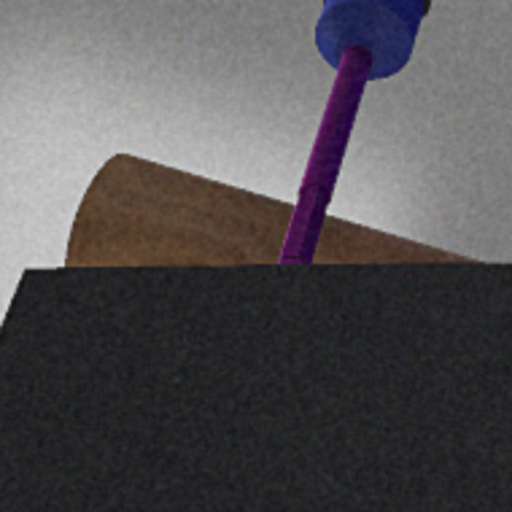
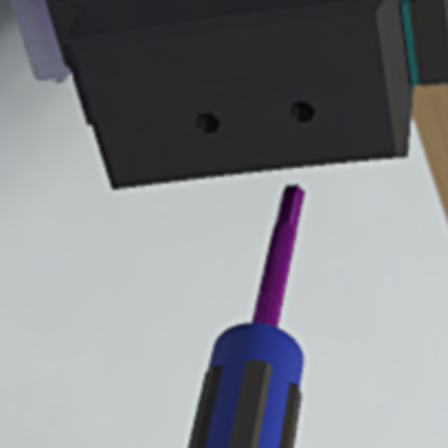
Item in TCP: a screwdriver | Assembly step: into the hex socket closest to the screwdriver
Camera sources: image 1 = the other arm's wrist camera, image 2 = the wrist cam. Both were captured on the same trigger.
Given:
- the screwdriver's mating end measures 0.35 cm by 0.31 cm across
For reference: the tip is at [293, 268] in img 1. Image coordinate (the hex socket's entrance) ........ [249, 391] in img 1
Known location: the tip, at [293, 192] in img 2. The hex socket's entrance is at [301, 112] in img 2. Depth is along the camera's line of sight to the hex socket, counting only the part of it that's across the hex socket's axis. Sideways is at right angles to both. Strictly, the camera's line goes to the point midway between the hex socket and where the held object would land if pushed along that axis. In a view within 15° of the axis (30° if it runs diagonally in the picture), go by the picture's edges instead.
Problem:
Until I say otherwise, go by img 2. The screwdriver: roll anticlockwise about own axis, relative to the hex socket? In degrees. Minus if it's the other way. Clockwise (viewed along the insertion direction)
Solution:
-1

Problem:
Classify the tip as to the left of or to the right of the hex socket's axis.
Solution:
Right

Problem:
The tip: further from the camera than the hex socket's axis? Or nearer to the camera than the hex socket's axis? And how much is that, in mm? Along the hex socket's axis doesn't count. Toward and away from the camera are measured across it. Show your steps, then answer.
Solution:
Img 2: tip at [293, 192], hex socket at [301, 112]
Img 1: tip at [293, 268], hex socket at [249, 391]
Let g be the gap along the axis, d the offset away from img 2's camera, and s the offset to the right in img 2
s ≈ 1.2 mm
In img 2 it looks 11.7 mm out along the axis: 0.52 g + 0.86 d - 0.01 s = 11.7
In img 1 it looks 12.6 mm out along the axis: 0.8 g - 0.44 d - 0.41 s = 12.6
Solving: g = 17.9 mm, d = 2.8 mm
So: Further, 2.8 mm
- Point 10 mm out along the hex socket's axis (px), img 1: [271, 307]
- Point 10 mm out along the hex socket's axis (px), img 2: [294, 145]
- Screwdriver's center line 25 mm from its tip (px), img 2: [269, 300]
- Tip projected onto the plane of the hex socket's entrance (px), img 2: [306, 128]
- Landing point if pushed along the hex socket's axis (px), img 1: [254, 413]

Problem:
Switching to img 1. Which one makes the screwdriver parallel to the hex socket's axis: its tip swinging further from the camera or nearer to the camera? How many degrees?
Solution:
0°

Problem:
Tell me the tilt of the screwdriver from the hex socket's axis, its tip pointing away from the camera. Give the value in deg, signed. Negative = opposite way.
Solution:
0

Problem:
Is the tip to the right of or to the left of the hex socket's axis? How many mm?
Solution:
Right, 1.0 mm

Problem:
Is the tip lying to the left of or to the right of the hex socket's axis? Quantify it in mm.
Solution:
Right, 1.0 mm
